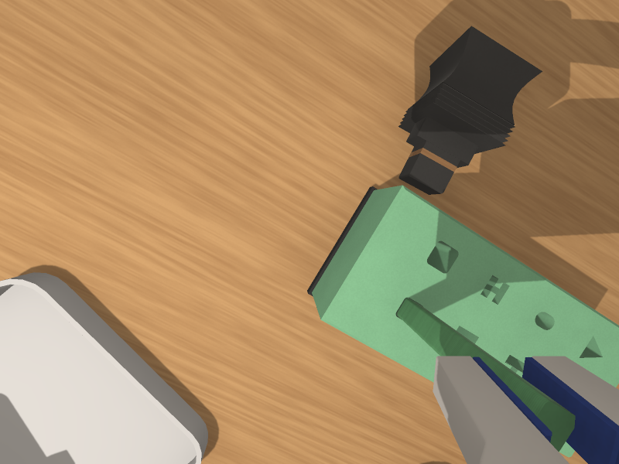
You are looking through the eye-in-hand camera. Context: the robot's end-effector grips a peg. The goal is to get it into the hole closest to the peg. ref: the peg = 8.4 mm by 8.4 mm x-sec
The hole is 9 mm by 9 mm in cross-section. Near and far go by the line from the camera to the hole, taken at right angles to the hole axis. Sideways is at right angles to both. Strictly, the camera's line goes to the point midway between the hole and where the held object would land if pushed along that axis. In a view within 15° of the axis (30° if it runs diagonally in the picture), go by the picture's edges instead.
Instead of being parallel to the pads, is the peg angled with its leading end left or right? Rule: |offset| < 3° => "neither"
left

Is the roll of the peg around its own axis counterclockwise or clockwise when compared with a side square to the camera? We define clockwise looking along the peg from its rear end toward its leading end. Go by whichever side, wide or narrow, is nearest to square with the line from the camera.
counterclockwise

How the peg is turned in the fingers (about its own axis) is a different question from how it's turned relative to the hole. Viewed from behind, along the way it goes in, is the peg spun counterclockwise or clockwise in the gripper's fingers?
clockwise

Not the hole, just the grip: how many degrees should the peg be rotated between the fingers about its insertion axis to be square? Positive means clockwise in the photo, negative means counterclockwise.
-31°

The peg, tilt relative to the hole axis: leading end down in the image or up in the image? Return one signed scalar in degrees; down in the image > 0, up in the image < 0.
0

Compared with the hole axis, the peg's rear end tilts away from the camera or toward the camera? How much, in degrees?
0°

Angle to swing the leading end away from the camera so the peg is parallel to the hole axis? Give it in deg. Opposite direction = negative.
0
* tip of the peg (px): (409, 310)
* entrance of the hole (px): (409, 311)
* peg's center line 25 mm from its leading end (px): (449, 343)
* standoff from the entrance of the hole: 0.0 cm
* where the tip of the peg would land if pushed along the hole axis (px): (409, 310)
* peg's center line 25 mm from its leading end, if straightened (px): (449, 343)
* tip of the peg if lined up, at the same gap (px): (409, 311)
